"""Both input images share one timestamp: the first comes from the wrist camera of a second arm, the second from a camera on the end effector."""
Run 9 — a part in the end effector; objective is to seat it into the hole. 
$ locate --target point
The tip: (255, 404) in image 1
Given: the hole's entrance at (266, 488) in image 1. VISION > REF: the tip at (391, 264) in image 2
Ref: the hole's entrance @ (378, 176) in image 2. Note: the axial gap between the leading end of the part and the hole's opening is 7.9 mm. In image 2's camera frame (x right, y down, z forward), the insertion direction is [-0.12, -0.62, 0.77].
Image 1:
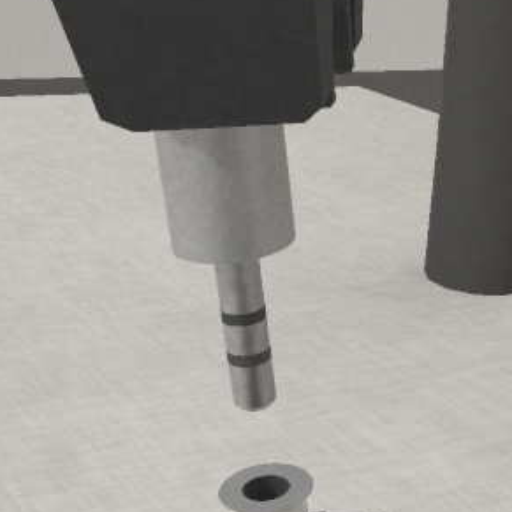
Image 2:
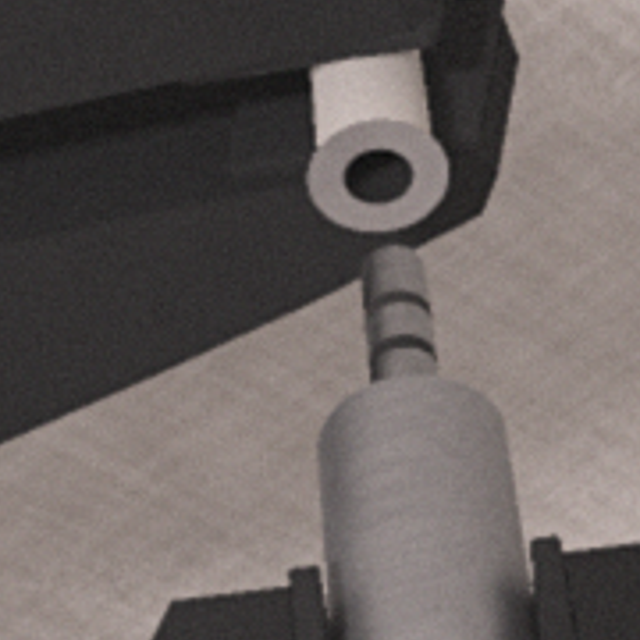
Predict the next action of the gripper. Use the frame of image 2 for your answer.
It's lined up and straight, so slide it straight in.
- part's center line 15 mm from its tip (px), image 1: (232, 229)
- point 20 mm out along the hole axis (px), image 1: (236, 265)
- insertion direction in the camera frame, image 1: [0.09, 0.91, 0.40]
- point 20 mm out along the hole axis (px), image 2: (405, 419)
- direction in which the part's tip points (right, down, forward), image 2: [-0.12, -0.62, 0.77]
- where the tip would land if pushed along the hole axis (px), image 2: (381, 176)
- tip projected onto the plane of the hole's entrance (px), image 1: (266, 487)
